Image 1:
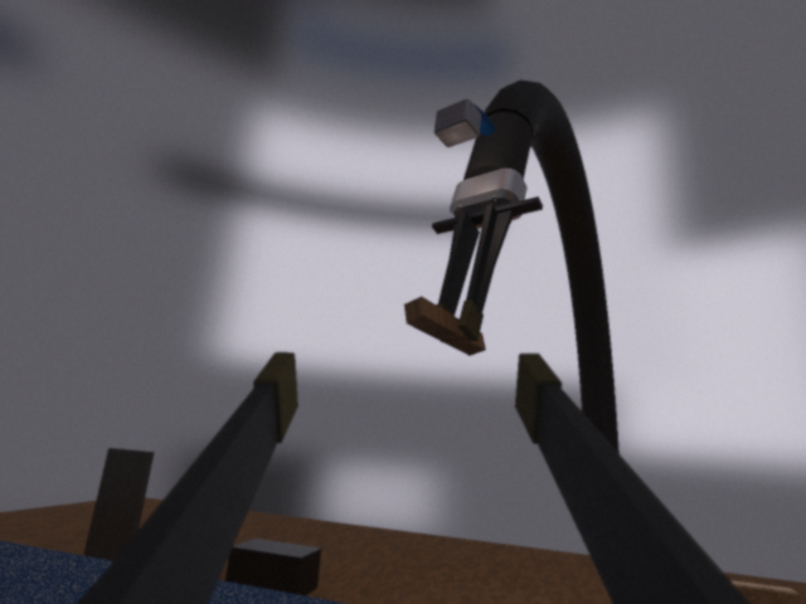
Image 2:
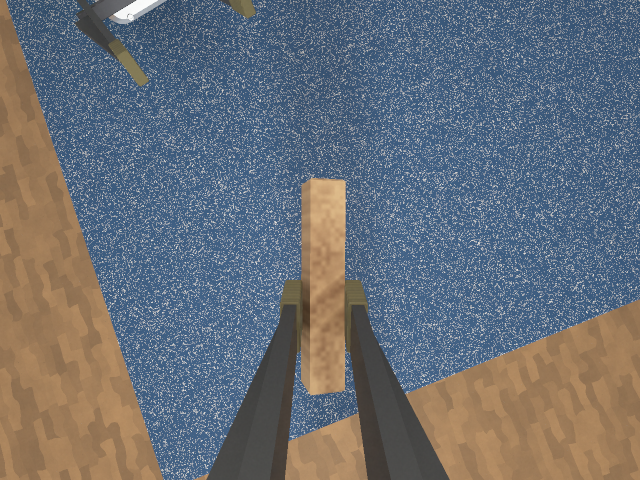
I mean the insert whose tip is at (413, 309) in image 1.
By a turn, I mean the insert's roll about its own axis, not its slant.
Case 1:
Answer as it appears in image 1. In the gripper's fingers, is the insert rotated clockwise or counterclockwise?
Counterclockwise
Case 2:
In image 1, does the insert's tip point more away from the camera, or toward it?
Toward
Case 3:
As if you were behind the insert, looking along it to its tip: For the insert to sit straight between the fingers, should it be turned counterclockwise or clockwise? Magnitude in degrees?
16° counterclockwise
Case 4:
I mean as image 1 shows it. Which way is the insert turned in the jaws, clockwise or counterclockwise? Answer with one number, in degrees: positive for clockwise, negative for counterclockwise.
-16
